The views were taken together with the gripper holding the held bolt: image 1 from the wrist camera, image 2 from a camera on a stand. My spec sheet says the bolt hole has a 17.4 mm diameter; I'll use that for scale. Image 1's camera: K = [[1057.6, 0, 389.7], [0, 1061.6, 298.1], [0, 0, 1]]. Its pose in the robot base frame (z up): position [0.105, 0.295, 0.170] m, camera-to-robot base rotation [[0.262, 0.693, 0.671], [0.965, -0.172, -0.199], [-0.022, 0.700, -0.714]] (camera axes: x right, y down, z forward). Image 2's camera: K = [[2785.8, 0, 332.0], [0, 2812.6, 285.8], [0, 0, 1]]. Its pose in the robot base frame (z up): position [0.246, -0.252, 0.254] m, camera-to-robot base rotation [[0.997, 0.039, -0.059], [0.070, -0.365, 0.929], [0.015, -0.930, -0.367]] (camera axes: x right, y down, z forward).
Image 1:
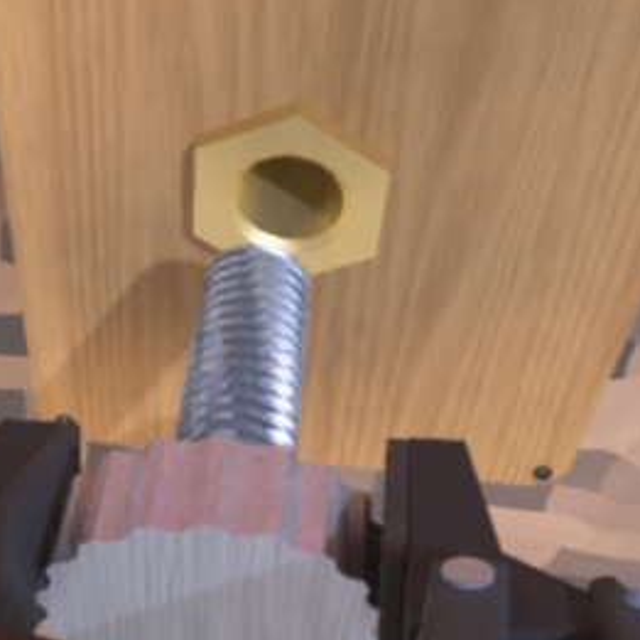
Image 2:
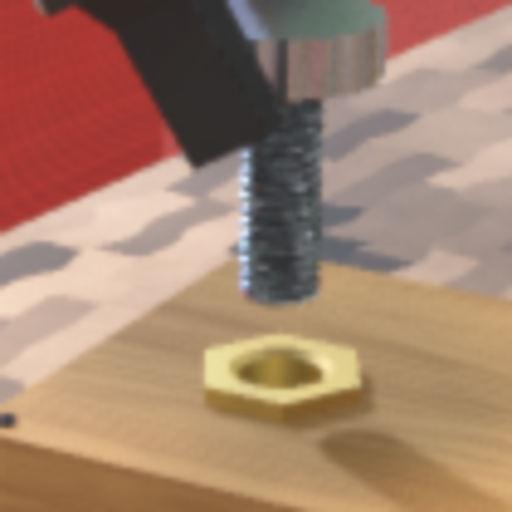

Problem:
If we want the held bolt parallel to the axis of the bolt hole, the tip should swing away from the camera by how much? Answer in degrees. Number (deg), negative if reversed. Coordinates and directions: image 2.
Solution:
1
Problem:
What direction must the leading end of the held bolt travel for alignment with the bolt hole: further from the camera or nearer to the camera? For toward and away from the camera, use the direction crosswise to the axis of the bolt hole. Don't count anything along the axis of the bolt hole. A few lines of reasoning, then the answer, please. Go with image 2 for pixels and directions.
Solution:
Image 2: tip at (280, 293), bolt hole at (281, 367)
Image 1: tip at (258, 280), bolt hole at (289, 205)
Let g be the gap along the axis, d the offset away from image 2's camera, and s the offset to the right in image 2
s ≈ -0.3 mm
In image 2 it looks 14.0 mm out along the axis: 0.92 g + 0.39 d = 14.0
In image 1 it looks -3.0 mm across the axis (right is positive): 0.87 d + 0.5 s = -3.0
Solving: g = 16.6 mm, d = -3.3 mm
Answer: further
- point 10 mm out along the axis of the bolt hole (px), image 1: (283, 247)
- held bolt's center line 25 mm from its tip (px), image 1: (240, 411)
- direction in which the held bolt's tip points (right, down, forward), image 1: [0.01, -0.70, 0.71]
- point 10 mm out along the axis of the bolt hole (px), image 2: (281, 319)
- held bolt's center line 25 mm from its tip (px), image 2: (281, 169)
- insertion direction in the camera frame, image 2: [-0.02, 0.93, 0.37]
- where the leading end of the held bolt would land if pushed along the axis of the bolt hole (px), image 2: (279, 374)
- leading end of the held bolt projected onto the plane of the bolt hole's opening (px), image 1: (269, 209)
